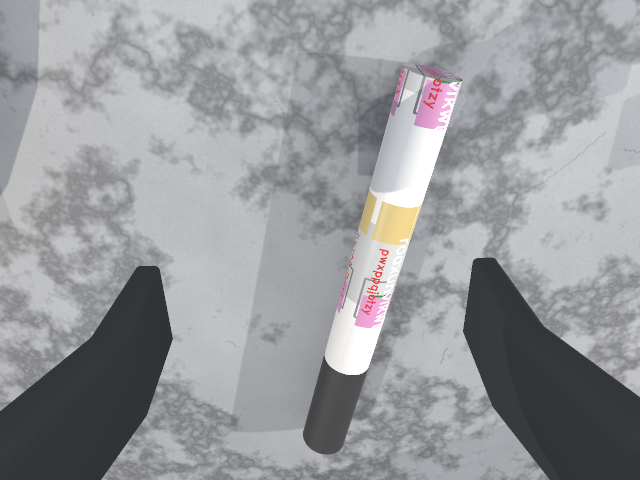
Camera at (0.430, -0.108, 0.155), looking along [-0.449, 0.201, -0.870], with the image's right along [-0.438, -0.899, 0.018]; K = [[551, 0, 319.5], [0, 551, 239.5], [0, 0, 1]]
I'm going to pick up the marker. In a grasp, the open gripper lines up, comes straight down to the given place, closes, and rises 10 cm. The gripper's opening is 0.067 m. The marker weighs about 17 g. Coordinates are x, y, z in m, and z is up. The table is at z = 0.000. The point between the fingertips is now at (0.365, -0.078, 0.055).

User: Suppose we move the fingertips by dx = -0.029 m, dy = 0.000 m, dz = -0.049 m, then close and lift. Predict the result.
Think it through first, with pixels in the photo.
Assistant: Open fingertips: (251, 279) and (458, 274)
Their height above the table: 0.006 m
Way in: clear.
The fingers overlap it by 0.010 m from their tips.
Width at the pads: 0.018 m
Once gripped, the pads press on it head-on.
Weight: about 17 g
Center of mass: (367, 289), 0.004 m horizontally from the middle of where it's gripped
The pads can hold that.
Answer: It's held firmly, and lifts cleanly.

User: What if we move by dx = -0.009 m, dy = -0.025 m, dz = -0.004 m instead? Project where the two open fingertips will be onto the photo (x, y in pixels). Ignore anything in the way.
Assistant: (286, 280) and (581, 273)

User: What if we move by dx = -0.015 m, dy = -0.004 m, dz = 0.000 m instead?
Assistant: (219, 346) and (505, 339)

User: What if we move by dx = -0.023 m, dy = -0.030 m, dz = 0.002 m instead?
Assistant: (332, 334) and (626, 327)

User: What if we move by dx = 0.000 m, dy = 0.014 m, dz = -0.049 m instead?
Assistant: (164, 226) and (384, 221)

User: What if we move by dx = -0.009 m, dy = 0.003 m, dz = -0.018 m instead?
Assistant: (191, 293) and (450, 286)

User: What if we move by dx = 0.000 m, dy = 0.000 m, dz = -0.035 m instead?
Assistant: (194, 230) and (436, 225)

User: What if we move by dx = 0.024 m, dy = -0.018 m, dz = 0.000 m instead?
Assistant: (174, 183) and (514, 175)
